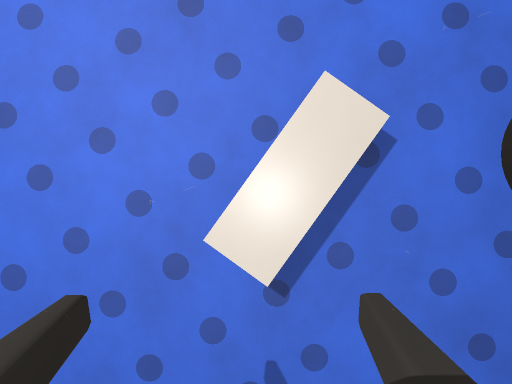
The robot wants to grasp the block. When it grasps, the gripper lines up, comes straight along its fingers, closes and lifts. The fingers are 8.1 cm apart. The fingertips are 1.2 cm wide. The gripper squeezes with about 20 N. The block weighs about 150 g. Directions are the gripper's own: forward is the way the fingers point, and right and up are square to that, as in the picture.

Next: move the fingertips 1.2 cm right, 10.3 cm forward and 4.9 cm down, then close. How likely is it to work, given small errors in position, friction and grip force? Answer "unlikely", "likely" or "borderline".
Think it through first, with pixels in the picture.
Open fingertips: [197, 284] and [328, 283]
Their height above the table: 2.1 cm
Way in: clear.
The fingers overlap it by 0.5 cm from their tips.
They meet a corner or a slope.
That's too steep for friction to hold.
Answer: unlikely

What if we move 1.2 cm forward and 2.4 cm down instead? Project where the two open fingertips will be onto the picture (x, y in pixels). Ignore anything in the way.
[115, 349] and [345, 349]

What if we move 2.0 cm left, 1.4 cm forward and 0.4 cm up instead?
[48, 276] and [288, 274]

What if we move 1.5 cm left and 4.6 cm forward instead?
[105, 248] and [293, 247]
